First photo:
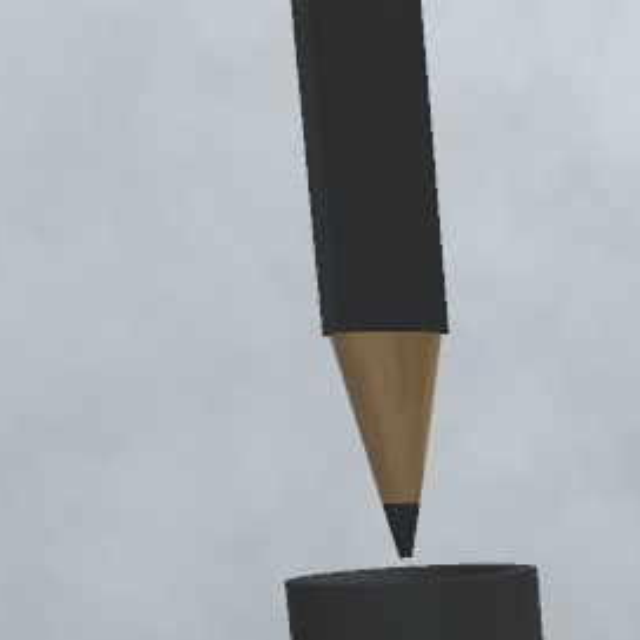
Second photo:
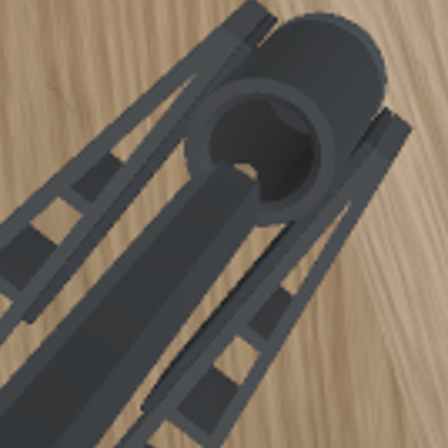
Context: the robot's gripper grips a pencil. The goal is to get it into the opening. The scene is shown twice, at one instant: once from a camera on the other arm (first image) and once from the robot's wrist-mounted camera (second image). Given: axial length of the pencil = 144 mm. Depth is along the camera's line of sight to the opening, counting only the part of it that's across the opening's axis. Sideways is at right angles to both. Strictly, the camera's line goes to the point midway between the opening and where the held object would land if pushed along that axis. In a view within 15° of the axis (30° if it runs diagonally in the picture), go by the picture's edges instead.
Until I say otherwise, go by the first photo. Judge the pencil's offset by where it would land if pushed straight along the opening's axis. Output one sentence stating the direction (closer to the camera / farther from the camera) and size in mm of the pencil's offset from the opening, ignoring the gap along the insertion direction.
The pencil is 1 mm closer to the camera.
